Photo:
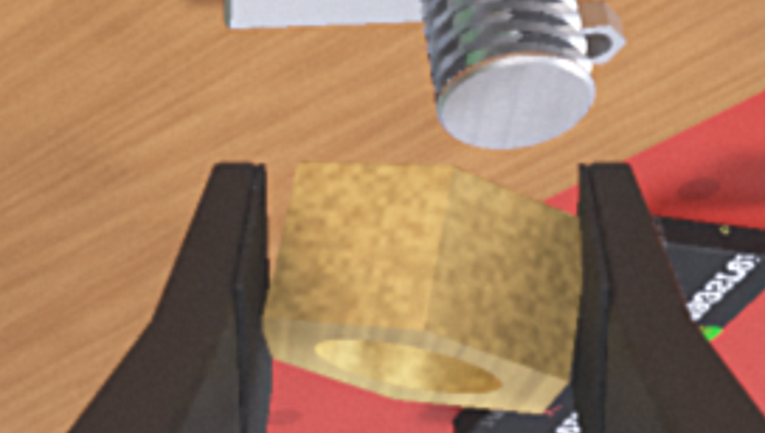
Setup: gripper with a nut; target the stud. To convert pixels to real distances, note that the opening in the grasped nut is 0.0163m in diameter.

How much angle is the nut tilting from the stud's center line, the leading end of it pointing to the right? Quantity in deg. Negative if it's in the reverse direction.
18.3
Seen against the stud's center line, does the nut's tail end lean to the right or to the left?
left
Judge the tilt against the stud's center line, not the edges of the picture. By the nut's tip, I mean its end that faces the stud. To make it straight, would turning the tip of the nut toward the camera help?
No
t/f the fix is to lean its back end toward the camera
true
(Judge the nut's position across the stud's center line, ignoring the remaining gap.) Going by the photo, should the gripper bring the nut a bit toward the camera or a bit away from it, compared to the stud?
A bit away from the camera, 2 mm.
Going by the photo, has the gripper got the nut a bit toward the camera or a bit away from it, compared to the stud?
A bit toward the camera, 2 mm.
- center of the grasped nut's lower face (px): [436, 213]
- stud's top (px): [516, 106]
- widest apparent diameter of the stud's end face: 150 px
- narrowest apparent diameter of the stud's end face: 83 px
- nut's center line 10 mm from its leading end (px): [415, 325]
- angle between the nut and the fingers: 42.4 degrees
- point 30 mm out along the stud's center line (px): [574, 411]
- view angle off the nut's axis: 73.5 degrees
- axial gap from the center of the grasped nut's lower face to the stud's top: 11 mm
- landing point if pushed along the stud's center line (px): [421, 110]
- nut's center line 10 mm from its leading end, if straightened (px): [450, 317]
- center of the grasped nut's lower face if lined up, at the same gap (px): [536, 209]
